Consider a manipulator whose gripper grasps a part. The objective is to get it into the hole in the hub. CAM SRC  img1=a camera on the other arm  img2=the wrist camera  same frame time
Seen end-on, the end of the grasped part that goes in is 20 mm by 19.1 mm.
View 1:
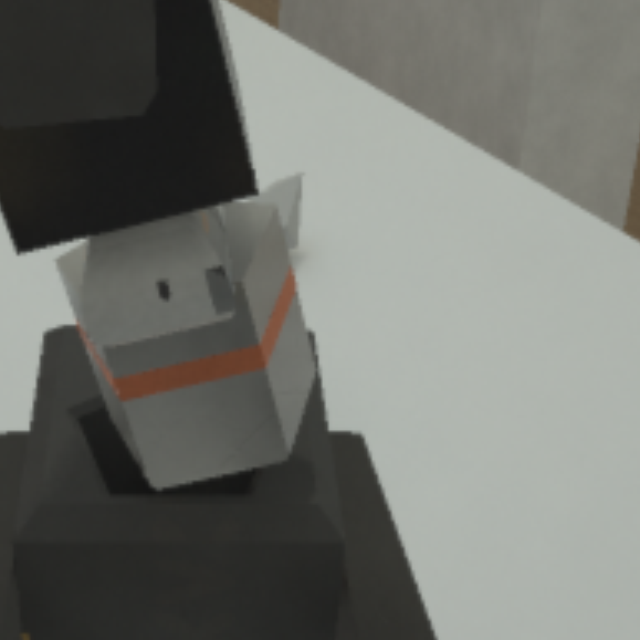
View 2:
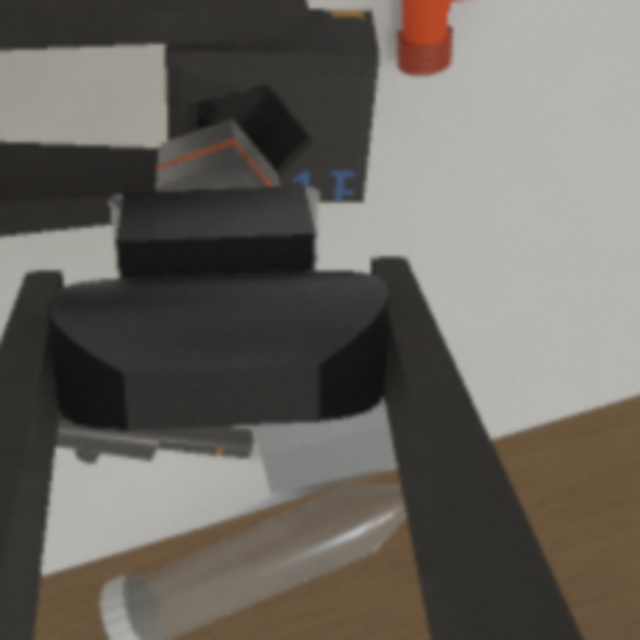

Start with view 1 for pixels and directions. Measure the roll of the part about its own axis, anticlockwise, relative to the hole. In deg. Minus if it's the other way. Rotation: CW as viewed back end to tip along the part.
2
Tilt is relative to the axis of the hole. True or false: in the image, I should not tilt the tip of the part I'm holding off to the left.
False
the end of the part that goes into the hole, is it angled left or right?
right
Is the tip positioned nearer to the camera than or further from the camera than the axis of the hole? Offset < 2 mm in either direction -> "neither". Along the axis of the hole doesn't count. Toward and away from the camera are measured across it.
nearer
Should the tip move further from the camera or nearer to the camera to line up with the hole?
further
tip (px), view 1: [216, 422]
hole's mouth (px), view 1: [177, 431]
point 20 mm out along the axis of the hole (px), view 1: [177, 255]
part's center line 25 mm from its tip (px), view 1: [144, 182]
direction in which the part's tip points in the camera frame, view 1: [0.25, 0.80, 0.54]
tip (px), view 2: [213, 174]
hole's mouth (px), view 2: [245, 138]
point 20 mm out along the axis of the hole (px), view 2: [244, 214]
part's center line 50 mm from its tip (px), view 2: [219, 329]
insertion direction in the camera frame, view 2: [0.00, -0.64, 0.77]
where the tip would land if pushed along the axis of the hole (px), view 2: [214, 156]
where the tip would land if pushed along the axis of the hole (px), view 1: [215, 464]
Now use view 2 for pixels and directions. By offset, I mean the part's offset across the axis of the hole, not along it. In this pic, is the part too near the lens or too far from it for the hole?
Too far
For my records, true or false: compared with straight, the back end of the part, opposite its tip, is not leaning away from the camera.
True
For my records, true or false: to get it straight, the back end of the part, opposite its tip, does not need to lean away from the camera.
False
